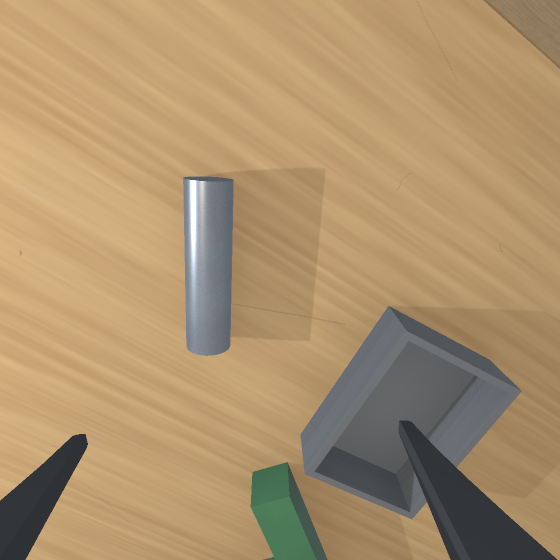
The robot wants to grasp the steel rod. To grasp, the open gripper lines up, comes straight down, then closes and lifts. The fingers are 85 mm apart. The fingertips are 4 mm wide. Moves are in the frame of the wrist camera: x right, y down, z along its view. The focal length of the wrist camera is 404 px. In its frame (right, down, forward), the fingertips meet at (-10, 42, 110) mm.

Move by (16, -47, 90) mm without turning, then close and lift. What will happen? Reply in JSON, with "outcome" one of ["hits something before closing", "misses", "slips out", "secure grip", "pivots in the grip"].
{"outcome": "hits something before closing"}

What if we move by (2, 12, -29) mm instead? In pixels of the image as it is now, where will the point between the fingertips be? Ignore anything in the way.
(242, 543)

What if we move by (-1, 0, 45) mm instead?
(250, 388)
